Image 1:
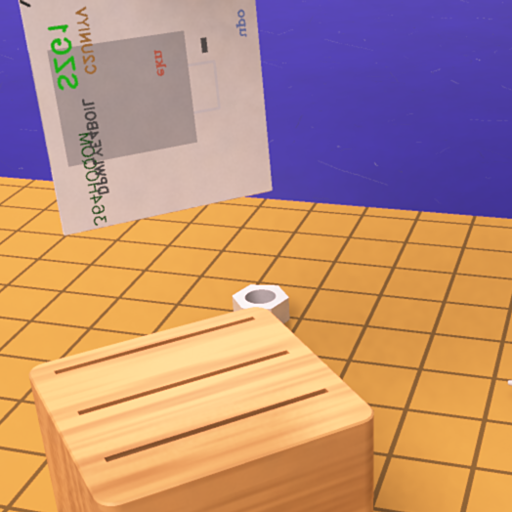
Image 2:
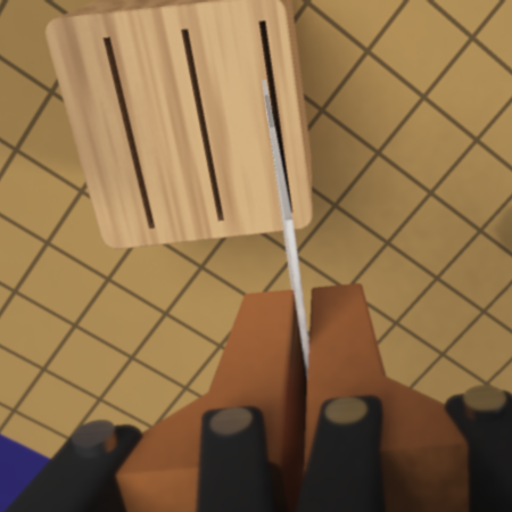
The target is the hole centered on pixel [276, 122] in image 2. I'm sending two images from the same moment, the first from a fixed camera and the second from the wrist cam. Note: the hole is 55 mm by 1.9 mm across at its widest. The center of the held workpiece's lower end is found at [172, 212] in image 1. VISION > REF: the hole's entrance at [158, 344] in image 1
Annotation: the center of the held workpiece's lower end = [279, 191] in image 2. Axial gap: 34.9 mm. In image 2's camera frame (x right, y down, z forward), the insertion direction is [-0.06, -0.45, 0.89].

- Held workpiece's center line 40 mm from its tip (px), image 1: [148, 43]
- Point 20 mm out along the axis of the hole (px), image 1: [149, 275]
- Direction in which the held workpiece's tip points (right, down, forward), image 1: [0.07, 0.89, 0.45]
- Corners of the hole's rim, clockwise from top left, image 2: [258, 23], [265, 22], [293, 211], [286, 212]
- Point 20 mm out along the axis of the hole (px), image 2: [274, 143]
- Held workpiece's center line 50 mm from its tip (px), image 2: [294, 283]
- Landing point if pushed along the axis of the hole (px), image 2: [283, 149]
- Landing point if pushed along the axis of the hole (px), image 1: [185, 335]
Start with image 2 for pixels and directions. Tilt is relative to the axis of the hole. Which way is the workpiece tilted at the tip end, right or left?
Left
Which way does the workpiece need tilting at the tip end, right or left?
Right
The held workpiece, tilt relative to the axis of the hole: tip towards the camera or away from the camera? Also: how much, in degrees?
Away, 1°
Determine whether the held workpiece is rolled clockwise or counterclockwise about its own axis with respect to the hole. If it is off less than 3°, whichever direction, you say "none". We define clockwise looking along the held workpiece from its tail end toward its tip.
none
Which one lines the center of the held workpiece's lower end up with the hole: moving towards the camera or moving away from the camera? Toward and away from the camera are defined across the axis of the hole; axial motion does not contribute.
Towards
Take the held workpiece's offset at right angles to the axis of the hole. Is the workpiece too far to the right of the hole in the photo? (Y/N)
Y
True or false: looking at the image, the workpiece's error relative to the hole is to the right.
True
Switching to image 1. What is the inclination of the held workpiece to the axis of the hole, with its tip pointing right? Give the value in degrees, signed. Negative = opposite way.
1
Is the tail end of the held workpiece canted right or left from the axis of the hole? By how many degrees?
Left, 1°
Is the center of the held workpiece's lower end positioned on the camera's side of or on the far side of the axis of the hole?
Far side
